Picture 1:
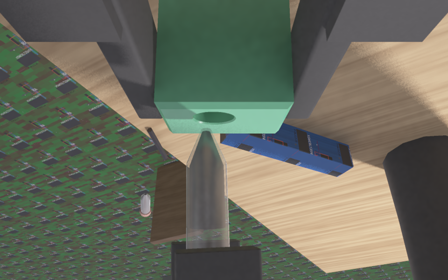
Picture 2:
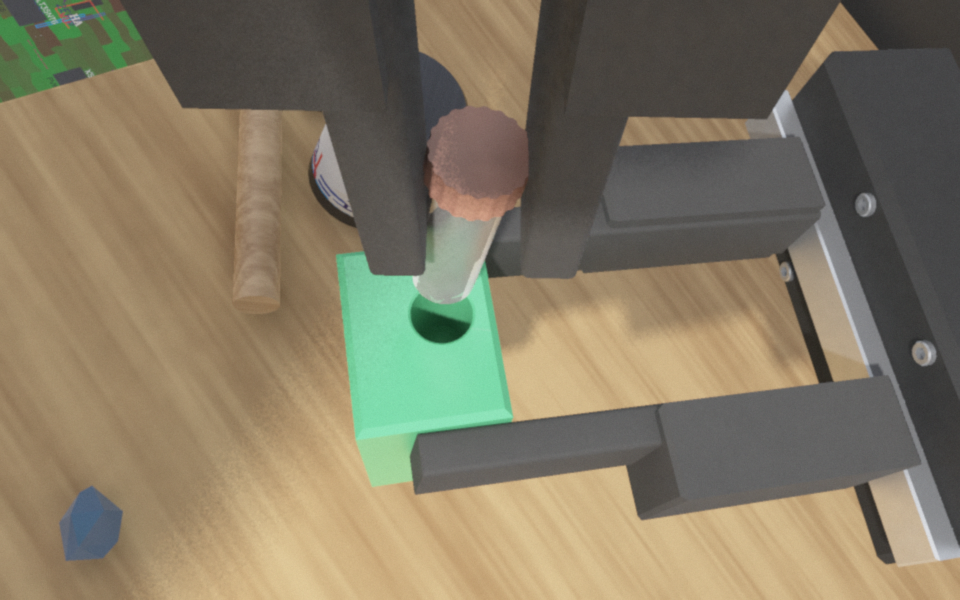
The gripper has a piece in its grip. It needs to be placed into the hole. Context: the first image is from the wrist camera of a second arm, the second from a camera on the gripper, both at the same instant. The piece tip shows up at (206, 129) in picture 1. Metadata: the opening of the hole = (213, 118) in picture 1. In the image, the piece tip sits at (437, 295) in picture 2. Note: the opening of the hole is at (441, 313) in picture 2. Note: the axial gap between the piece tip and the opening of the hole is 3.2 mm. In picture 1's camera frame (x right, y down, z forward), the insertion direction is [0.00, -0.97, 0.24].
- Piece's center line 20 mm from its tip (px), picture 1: (207, 198)
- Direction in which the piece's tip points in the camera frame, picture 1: [-0.03, -0.94, 0.33]
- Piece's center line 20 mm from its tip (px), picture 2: (451, 250)
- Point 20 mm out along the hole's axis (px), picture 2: (444, 268)
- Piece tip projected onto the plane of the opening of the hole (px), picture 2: (437, 302)
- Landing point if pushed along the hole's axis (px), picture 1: (206, 119)
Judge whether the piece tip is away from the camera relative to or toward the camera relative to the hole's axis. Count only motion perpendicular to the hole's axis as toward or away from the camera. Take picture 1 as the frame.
Away
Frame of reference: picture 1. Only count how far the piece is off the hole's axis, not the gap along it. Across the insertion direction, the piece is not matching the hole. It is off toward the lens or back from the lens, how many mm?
Back from the lens, 0.6 mm.
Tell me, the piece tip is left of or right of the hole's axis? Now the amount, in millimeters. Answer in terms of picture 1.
2.2 mm left
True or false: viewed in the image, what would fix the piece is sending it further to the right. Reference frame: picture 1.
True
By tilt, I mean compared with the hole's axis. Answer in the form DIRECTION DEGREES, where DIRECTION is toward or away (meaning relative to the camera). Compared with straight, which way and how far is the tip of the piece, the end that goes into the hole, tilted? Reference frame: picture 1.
away 5.5
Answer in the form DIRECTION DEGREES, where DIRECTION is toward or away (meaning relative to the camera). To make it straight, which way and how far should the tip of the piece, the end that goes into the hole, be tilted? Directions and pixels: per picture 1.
toward 5.5
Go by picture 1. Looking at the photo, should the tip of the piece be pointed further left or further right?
It should be pointed further right.
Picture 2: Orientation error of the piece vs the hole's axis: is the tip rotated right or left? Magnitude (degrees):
5.6 deg left
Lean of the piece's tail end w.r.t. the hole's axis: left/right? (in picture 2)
Right
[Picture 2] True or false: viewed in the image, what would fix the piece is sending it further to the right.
True
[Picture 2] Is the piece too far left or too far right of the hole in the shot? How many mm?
Left, 1.0 mm
